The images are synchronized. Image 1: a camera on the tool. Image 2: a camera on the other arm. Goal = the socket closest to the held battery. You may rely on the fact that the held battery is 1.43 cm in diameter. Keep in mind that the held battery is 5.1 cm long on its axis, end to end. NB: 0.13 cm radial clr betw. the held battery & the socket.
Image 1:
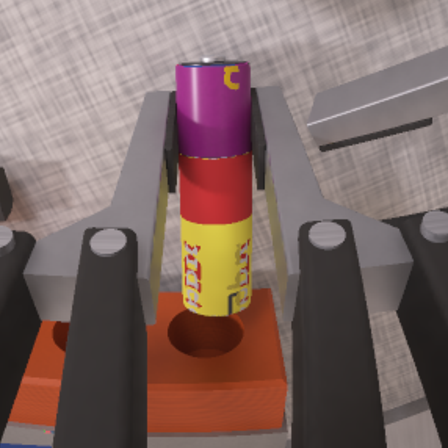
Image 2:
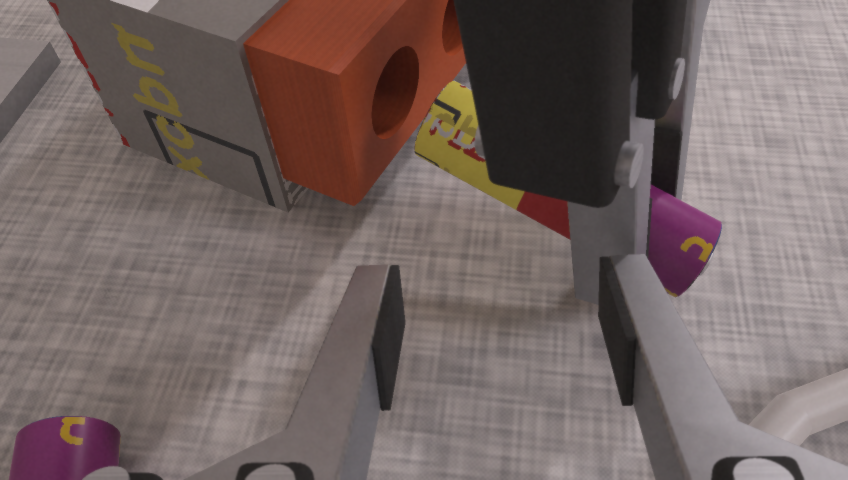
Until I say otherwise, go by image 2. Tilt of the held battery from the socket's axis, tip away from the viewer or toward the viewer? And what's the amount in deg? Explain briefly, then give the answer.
If it were straight, the held battery would be seen about 68° from end-on
It's seen about 78° from end-on
Its tail end leans 78 - 68 = 10° away from the viewer, so its tip points toward the viewer
=> 10° toward
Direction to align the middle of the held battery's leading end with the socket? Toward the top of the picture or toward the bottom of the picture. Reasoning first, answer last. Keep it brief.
Tip at (433, 117), socket at (396, 93)
Gap along the axis ≈ 8.9 mm
Pushed straight in, it lands at (389, 102)
Its miss has a component of 10.9 px toward the bottom of the picture
Scale that way ≈ 5.72 px/mm
Offset = 10.9 / 5.72 = 1.9 mm
=> Up
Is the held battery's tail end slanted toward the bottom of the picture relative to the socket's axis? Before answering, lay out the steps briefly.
Tip at (433, 117)
50 mm back along its center line: (698, 260)
If it were straight, that would be at (728, 215)
The difference has a component of 54.2 px toward the bottom of the picture
At about 6.45 px/mm, that's 54.2 / 6.45 = 8.4 mm
Its tail end leans asin(8.4 / 50) = 10° that way, so its tip points toward the top of the picture
=> Yes
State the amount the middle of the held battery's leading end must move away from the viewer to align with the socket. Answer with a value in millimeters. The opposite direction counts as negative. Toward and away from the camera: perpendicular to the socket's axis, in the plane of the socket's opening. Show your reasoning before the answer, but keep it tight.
Image 2: tip at (433, 117), socket at (396, 93)
Image 1: tip at (217, 300), socket at (205, 330)
Let g be the gap along the axis, d the offset away from image 2's camera, and s the offset downward in image 2
s ≈ 1.9 mm
In image 2 it looks 7.4 mm out along the axis: 0.91 g + 0.42 d = 7.4
In image 1 it looks 2.5 mm across the axis (right is positive): -0.68 d + 0.73 s = 2.5
Solving: g = 8.9 mm, d = -1.6 mm
=> 1.6
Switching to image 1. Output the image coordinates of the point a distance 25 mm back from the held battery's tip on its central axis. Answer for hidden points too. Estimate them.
(215, 189)
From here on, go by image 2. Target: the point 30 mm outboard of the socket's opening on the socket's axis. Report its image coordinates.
(554, 145)
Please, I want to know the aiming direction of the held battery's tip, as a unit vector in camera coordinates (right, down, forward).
[-0.86, -0.49, 0.14]
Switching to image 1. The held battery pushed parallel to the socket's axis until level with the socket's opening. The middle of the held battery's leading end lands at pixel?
(217, 329)
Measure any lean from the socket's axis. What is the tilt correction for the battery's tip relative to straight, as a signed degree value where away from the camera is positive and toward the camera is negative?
+13°
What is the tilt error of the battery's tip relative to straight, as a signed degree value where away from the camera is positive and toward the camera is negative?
-13°
